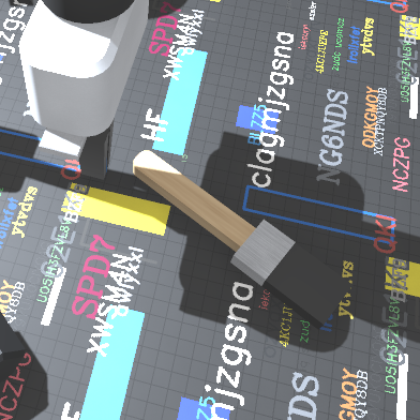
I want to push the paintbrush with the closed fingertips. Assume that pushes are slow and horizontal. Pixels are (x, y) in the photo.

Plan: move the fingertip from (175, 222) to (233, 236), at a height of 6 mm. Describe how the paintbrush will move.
It slides, and turns clockwise by about 10° (seen from above).
